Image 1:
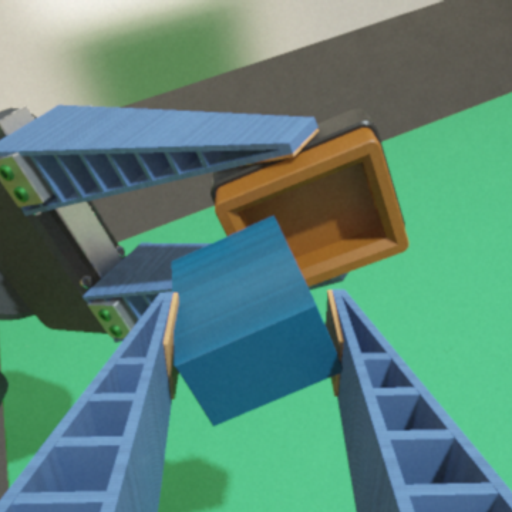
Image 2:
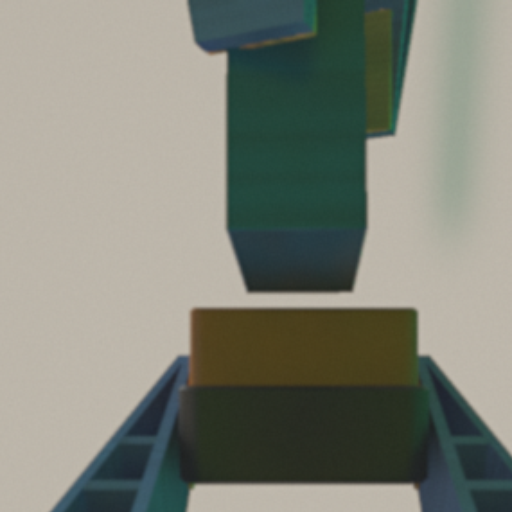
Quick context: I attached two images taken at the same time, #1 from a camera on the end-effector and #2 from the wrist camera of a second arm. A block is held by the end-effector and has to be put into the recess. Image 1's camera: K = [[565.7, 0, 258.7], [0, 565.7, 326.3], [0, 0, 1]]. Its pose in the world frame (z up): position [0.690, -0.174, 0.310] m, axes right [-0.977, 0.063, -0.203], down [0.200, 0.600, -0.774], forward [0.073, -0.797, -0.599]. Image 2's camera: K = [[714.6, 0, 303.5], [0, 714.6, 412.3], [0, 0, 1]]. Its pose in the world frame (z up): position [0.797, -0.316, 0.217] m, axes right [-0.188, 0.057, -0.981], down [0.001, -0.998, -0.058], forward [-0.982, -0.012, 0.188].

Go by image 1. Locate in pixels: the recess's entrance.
(314, 228)
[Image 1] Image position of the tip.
(235, 265)
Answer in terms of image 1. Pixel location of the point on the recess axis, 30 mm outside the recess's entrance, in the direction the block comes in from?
(328, 289)
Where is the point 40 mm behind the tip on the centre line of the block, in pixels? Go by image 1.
(257, 352)
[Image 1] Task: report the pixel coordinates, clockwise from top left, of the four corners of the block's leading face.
(171, 261), (273, 215), (297, 270), (200, 312)
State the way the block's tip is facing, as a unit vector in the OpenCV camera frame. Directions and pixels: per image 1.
[-0.14, -0.51, 0.85]
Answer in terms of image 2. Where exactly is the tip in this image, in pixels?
(298, 266)
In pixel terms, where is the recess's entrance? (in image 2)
(304, 320)
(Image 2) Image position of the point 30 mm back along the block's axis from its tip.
(297, 55)
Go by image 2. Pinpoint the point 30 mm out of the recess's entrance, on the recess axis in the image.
(304, 136)
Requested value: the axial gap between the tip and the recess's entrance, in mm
5.3 mm
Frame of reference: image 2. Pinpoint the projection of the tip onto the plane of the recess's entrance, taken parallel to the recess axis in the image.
(298, 306)
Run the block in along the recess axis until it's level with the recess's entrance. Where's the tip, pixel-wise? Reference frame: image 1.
(235, 256)
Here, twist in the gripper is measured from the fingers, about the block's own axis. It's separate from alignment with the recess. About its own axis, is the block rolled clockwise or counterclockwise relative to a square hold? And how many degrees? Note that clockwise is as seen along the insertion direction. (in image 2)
Counterclockwise, 22°
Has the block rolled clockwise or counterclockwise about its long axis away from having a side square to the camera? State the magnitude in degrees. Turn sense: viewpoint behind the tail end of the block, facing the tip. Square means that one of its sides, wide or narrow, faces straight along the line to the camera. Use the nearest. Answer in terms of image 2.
Clockwise, 1°
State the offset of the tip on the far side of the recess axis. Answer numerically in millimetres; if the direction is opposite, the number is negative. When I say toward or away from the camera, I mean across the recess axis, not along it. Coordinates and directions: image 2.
-21.4
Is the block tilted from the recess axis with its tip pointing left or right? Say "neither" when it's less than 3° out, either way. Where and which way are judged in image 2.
neither
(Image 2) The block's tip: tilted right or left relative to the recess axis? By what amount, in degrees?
0°
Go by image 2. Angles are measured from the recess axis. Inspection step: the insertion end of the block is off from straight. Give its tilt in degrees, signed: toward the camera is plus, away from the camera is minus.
8°
